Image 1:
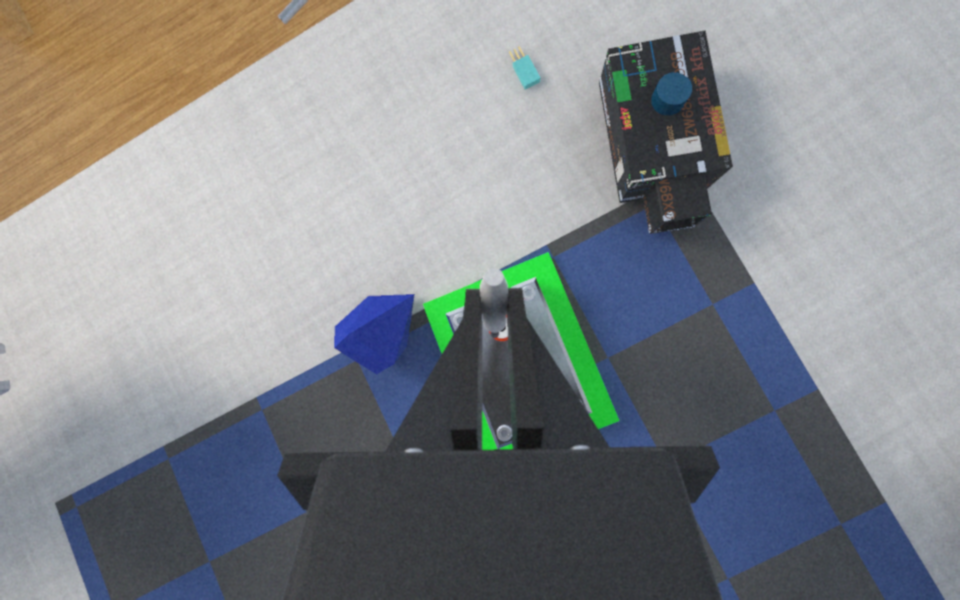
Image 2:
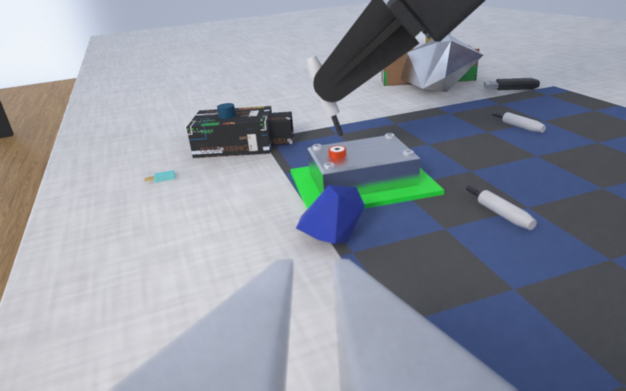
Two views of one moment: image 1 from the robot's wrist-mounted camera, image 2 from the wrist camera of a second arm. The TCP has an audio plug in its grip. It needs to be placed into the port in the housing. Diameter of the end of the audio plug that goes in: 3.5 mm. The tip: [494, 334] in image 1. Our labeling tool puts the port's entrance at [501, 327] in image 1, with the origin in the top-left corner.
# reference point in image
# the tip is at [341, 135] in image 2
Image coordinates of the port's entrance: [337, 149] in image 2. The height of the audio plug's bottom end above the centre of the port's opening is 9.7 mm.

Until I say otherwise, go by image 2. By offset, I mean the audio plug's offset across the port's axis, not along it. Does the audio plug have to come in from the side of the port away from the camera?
No

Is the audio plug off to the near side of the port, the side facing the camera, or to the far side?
near

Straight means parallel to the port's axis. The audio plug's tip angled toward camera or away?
toward

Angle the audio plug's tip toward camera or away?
away

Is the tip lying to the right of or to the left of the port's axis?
Right

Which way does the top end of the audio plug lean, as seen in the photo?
Left

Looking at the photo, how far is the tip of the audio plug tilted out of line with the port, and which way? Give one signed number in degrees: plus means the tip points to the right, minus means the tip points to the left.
17.9°
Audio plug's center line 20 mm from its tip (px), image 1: [494, 315]
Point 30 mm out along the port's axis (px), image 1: [496, 324]
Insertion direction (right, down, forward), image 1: [0.09, 0.09, 0.99]
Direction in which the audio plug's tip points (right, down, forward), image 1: [0.01, 0.40, 0.92]
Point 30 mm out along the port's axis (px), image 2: [334, 102]
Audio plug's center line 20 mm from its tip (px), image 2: [329, 104]
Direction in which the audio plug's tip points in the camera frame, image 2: [0.37, 0.87, 0.33]
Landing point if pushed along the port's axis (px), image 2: [341, 150]
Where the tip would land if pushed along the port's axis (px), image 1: [496, 334]

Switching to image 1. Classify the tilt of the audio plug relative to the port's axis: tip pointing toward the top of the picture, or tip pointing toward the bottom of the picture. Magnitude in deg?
18.6° down
